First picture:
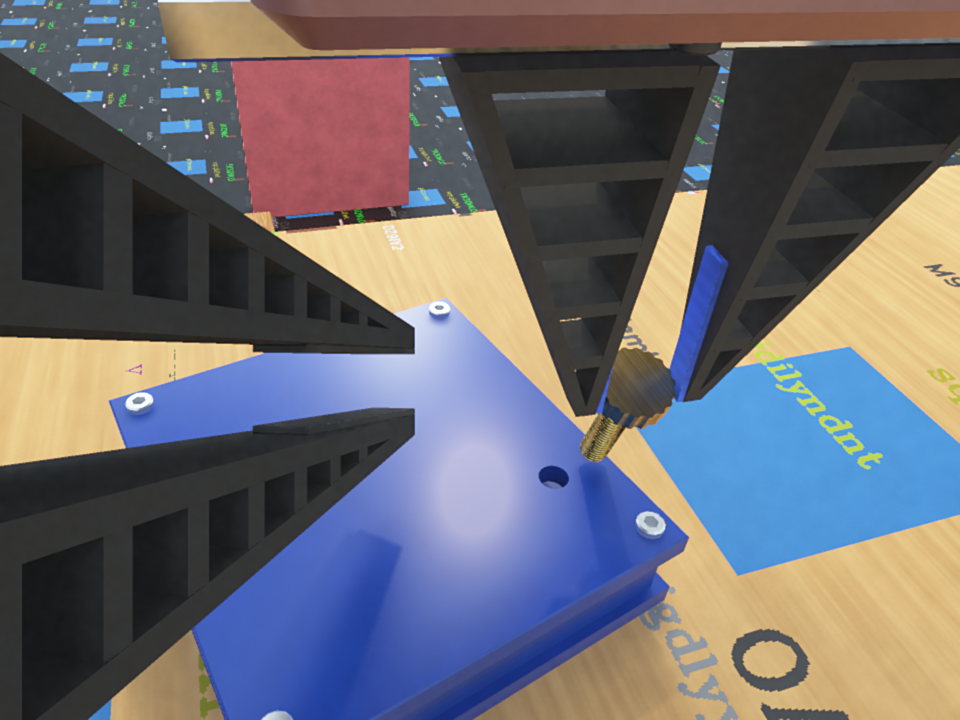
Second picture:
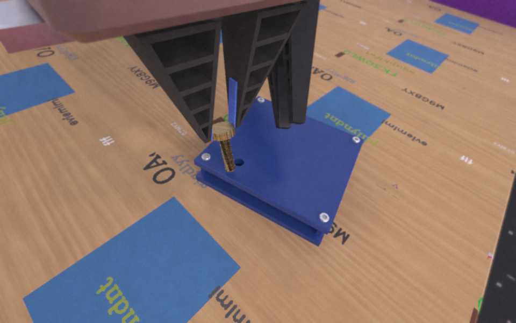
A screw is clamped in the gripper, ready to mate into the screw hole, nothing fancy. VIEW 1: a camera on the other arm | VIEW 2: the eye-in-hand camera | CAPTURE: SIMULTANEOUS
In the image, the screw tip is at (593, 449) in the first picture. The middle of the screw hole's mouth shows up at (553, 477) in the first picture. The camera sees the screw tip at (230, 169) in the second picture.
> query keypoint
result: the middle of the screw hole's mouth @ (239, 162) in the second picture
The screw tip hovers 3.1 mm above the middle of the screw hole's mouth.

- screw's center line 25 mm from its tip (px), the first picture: (630, 390)
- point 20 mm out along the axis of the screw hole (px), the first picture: (567, 405)
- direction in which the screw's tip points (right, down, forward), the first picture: [-0.14, 0.52, 0.84]
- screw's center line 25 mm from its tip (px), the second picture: (222, 133)
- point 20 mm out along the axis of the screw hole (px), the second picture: (240, 140)
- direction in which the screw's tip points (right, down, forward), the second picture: [0.12, 0.81, 0.57]
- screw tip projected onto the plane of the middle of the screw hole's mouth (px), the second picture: (230, 172)
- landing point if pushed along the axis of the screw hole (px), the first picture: (591, 459)
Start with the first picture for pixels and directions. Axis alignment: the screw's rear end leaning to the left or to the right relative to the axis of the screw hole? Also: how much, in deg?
right, 8.8°
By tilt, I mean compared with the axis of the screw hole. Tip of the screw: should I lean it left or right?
Right.
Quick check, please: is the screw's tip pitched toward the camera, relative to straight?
No
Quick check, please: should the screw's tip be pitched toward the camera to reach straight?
Yes
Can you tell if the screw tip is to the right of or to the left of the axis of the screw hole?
right
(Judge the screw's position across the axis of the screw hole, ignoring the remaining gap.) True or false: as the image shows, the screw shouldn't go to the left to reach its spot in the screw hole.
False
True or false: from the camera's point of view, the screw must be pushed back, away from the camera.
False
